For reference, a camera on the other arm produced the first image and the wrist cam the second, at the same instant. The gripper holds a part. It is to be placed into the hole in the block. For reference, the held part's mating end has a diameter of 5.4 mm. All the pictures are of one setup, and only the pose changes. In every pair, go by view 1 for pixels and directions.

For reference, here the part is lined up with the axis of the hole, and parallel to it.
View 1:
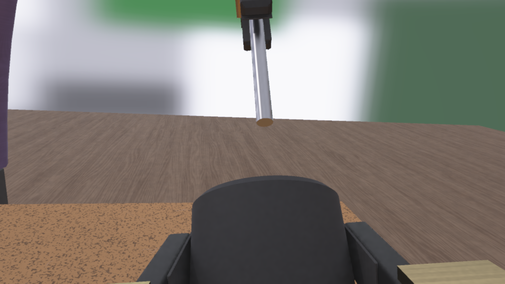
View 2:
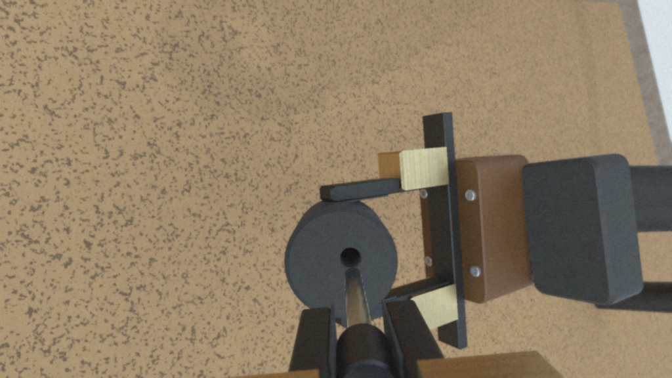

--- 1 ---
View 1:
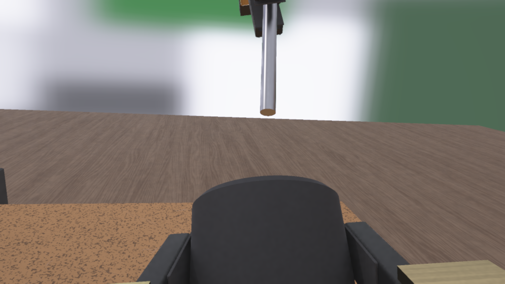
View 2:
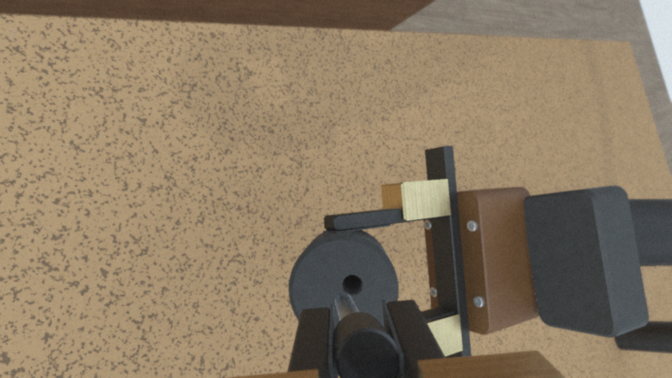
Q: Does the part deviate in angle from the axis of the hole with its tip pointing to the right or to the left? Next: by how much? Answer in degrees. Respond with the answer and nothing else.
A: left, 6 degrees

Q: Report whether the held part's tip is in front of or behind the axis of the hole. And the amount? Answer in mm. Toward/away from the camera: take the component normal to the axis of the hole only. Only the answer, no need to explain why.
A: behind, 2.6 mm
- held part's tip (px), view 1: (267, 112)
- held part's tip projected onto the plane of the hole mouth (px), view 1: (275, 198)

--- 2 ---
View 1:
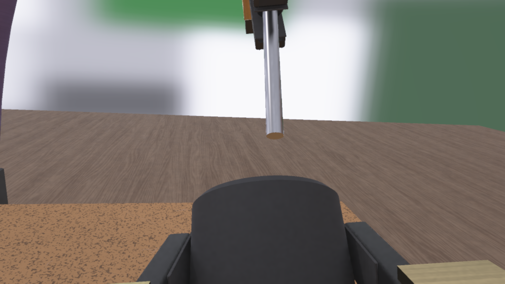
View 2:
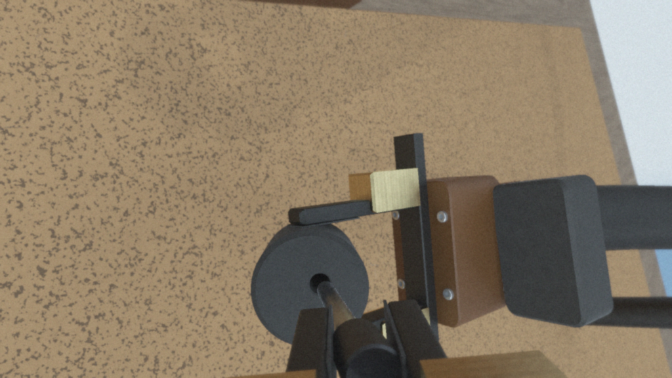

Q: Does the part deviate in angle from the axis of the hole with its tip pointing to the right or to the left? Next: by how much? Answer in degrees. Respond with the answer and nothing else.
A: left, 3 degrees

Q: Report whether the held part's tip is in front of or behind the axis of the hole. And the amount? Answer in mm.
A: in front, 1.5 mm
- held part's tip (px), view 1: (275, 135)
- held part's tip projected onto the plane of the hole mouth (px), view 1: (280, 193)

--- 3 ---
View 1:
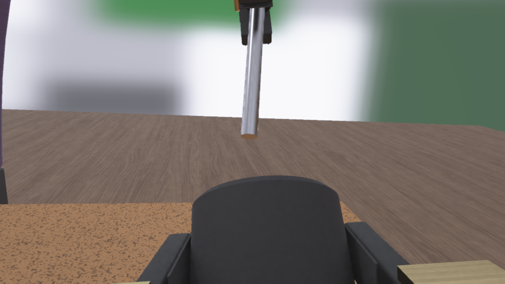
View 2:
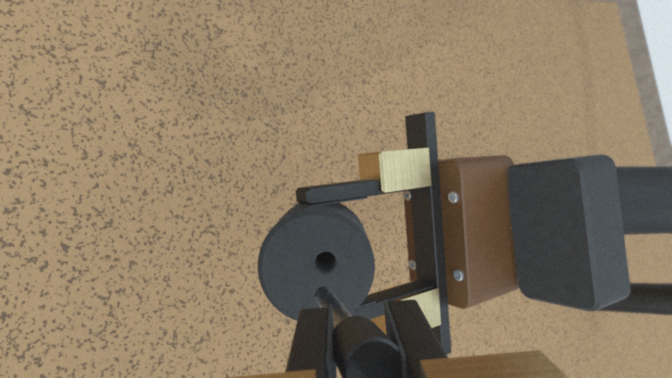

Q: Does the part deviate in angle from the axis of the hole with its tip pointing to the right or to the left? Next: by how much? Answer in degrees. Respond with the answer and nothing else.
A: left, 7 degrees

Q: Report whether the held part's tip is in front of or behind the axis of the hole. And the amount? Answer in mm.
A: behind, 0.5 mm
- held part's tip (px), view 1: (249, 136)
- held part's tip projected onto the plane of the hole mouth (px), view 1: (252, 197)

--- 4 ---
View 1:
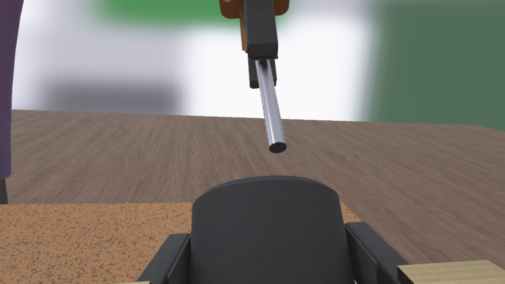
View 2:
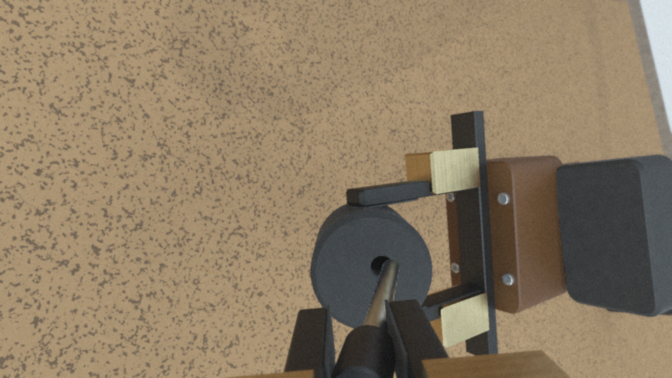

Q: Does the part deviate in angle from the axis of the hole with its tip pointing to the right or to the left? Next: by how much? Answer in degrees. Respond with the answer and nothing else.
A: right, 3 degrees

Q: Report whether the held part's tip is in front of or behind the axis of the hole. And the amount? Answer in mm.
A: in front, 1.4 mm
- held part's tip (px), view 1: (277, 147)
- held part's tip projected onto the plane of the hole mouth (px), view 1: (282, 193)

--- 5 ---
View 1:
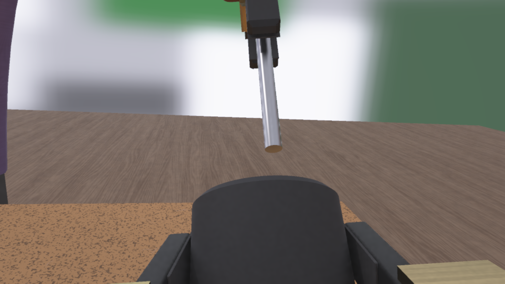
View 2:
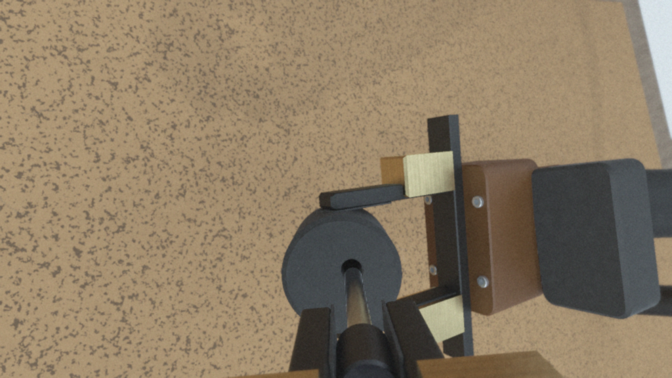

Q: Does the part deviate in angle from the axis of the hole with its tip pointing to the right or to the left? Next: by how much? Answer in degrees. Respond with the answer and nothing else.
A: 0 degrees
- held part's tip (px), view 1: (273, 149)
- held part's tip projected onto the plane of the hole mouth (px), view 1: (278, 195)
